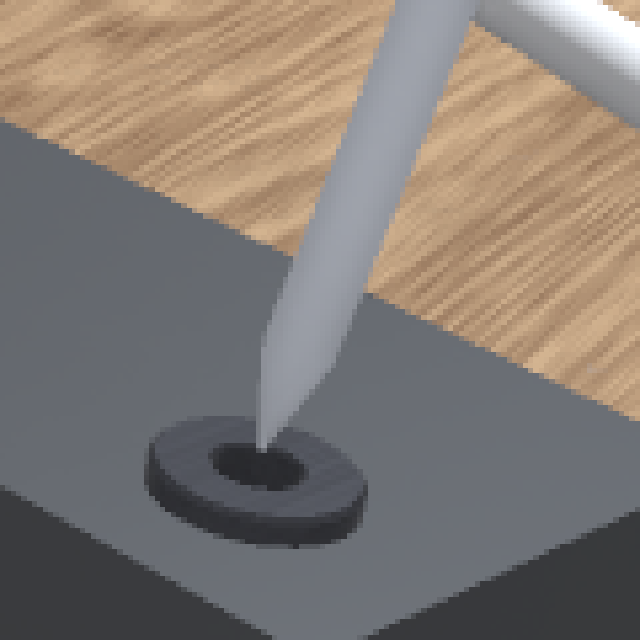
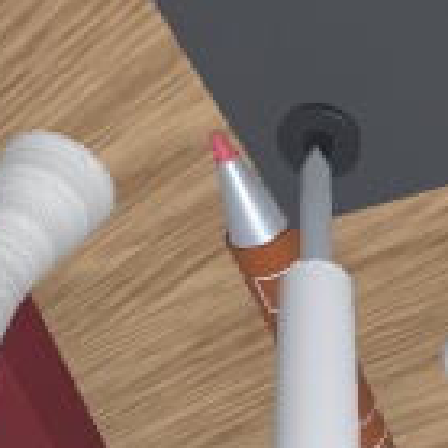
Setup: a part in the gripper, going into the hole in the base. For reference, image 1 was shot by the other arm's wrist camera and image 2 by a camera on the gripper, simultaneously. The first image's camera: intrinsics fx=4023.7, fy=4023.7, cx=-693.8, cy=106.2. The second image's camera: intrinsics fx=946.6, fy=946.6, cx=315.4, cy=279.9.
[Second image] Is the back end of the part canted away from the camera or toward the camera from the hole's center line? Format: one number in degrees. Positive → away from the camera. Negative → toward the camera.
-6

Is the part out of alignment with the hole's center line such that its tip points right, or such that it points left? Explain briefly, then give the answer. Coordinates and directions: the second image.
Tip at [315, 149]
50 mm back along its center line: [315, 357]
If it were straight, that would be at [230, 362]
The difference has a component of 76.4 px right
At about 7.84 px/mm, that's 76.4 / 7.84 = 9.7 mm
Its back end leans asin(9.7 / 50) = 11° that way, so its tip points left
=> left
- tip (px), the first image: [259, 447]
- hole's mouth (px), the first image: [258, 465]
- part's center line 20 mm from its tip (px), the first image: [369, 172]
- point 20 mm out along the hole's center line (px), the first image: [312, 191]
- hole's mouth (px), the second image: [317, 146]
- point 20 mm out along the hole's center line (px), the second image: [288, 218]
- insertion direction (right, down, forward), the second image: [0.22, -0.65, 0.73]
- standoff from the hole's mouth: 1.2 mm
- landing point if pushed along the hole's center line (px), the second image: [317, 145]
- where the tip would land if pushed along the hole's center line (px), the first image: [256, 463]
